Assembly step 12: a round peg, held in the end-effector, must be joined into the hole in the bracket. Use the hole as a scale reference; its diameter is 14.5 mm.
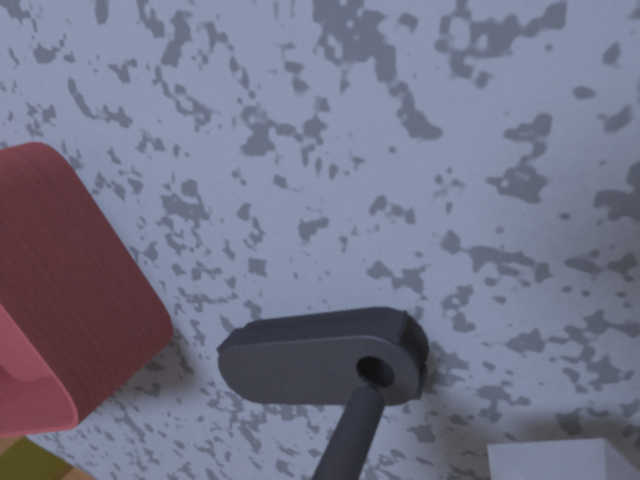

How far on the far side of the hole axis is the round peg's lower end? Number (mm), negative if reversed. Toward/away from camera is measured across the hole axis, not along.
-1

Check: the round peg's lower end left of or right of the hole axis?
Right

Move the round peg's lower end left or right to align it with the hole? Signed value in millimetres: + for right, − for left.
-2

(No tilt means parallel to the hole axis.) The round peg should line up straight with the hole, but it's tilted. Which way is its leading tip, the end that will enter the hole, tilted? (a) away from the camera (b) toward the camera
a

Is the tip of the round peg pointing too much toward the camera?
No

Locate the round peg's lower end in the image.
[373, 387]

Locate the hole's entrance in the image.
[374, 372]

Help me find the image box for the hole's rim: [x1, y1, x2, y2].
[355, 356, 394, 388]

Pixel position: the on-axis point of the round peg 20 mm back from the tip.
[355, 430]

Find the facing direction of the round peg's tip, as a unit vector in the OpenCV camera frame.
[0.38, -0.34, 0.86]

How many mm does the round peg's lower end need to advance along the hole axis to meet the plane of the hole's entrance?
7 mm

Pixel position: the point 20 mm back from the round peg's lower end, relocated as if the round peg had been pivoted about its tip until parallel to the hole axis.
[354, 434]

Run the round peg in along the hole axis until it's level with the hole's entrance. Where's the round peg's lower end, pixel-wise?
[379, 373]
